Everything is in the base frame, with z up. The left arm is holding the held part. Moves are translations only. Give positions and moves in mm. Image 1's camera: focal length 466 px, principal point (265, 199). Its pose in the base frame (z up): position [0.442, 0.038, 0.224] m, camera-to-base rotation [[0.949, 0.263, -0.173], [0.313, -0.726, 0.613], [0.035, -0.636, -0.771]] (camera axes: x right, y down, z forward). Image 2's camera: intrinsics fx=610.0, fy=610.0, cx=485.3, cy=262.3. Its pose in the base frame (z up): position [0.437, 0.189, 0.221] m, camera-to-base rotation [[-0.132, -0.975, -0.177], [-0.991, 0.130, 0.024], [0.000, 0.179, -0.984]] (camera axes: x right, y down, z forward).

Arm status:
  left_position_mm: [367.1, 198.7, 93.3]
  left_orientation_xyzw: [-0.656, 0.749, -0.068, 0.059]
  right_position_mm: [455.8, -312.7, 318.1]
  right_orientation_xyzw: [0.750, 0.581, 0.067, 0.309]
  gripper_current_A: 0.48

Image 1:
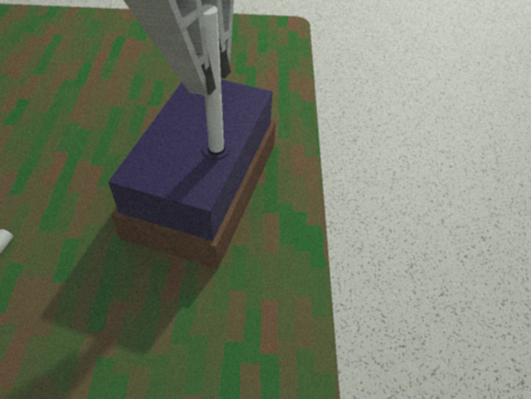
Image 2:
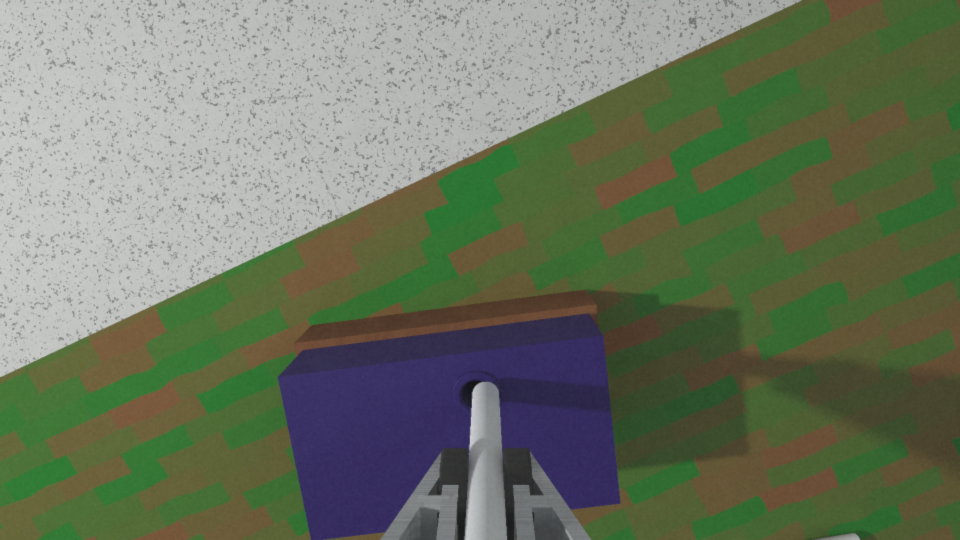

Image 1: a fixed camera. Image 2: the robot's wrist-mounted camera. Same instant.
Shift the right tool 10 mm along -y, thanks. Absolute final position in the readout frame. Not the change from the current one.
[455.8, -322.7, 318.1]
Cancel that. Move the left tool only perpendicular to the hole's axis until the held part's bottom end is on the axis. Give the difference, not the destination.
[-1.7, 3.0, 0.0]
